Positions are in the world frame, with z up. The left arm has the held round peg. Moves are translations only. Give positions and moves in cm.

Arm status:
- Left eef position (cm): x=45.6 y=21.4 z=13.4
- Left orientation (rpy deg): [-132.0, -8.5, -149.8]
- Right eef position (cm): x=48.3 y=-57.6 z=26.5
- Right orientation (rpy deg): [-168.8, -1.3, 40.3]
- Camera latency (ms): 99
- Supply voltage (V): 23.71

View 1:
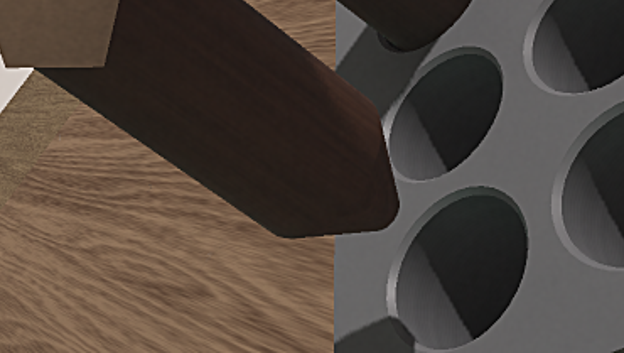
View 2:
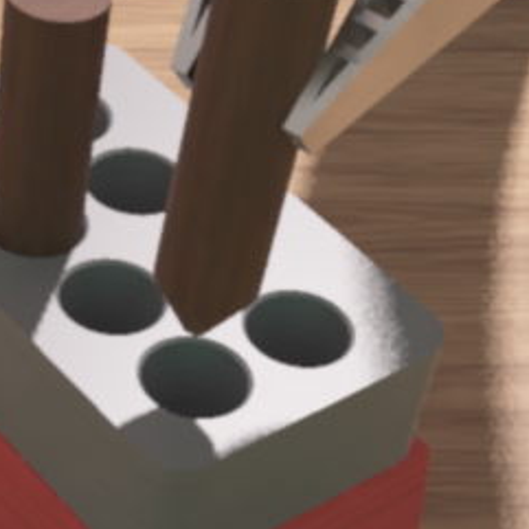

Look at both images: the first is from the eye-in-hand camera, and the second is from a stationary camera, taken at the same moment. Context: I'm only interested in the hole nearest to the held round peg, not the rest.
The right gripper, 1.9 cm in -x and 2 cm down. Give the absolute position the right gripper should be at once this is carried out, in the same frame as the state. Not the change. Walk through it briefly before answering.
Now at x=48.3 y=-57.6 z=26.5
Move by x=-1.9 y=0.0 z=-2.0
x: 48.3 - 1.9 = 46.4
y: -57.6 + 0.0 = -57.6
z: 26.5 - 2.0 = 24.5
Final answer: x=46.4 y=-57.6 z=24.5
